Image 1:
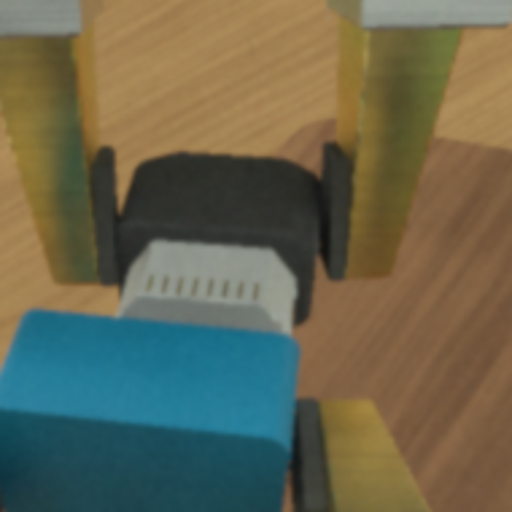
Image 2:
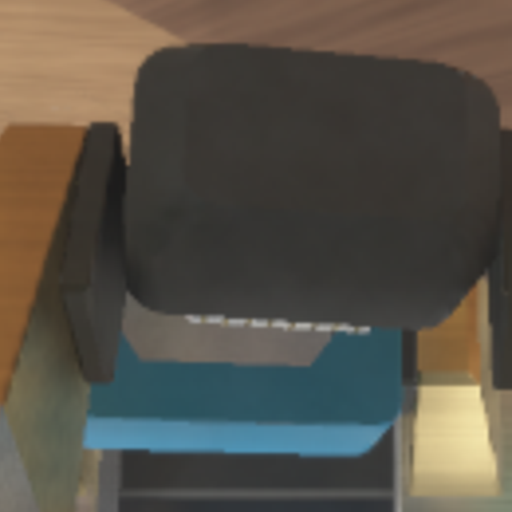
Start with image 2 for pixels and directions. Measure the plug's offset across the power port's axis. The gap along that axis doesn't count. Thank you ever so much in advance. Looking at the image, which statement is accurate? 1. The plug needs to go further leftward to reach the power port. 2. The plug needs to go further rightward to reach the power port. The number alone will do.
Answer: 1
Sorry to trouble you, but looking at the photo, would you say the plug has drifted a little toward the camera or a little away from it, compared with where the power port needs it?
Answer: away
